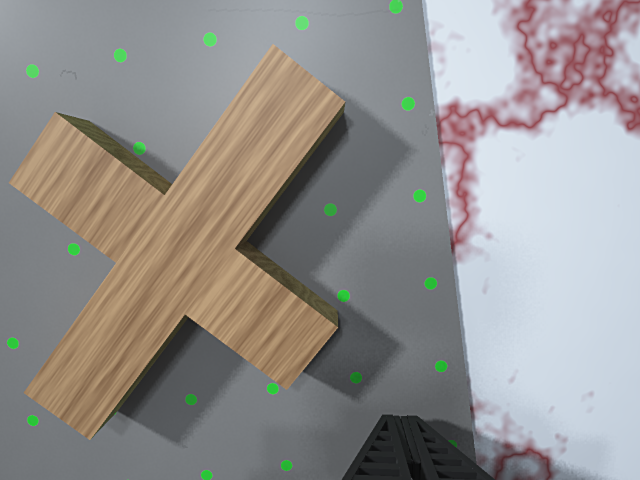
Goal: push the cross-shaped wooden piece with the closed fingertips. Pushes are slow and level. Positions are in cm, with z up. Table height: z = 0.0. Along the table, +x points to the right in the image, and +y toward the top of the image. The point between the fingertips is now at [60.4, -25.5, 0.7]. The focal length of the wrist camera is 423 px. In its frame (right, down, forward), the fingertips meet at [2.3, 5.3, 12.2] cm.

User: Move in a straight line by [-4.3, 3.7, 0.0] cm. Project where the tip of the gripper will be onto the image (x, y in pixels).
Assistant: [247, 299]

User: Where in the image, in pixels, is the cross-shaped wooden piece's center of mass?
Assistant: [185, 251]

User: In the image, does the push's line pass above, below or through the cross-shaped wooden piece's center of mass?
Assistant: Through it

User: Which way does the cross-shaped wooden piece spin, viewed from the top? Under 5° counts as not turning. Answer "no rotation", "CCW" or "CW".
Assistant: no rotation
